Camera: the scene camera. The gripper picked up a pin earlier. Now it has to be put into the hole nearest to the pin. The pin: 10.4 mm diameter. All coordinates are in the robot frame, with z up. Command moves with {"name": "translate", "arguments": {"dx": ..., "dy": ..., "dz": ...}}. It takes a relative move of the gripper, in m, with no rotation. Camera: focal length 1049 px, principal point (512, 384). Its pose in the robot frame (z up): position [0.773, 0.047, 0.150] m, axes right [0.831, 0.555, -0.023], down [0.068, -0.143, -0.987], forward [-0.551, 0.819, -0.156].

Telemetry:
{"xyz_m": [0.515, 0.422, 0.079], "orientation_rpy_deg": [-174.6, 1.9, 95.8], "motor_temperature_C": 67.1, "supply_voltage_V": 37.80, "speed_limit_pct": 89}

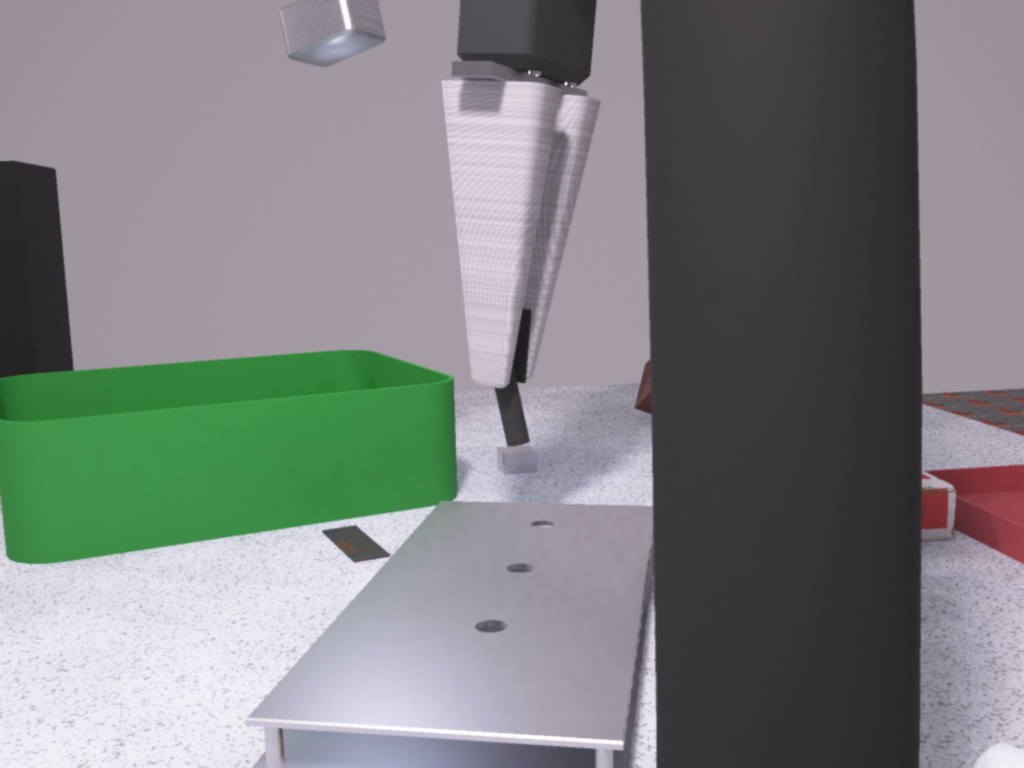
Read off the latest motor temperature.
67.1 C
